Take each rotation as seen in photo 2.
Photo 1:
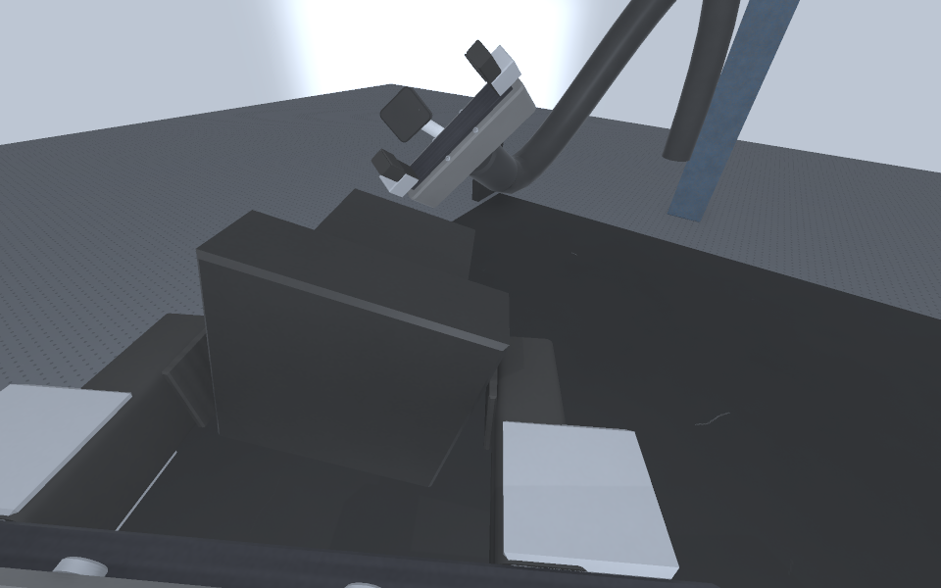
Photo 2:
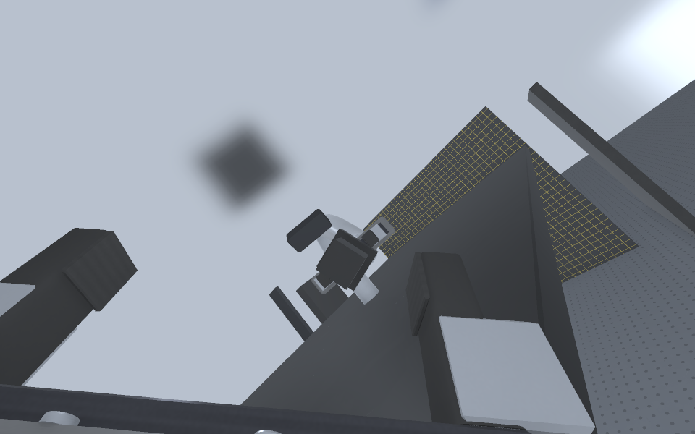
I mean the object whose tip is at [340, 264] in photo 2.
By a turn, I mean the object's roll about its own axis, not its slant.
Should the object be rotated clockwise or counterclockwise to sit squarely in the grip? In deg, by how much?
16.7° clockwise
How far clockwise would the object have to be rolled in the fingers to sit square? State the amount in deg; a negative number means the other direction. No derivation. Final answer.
+16.7
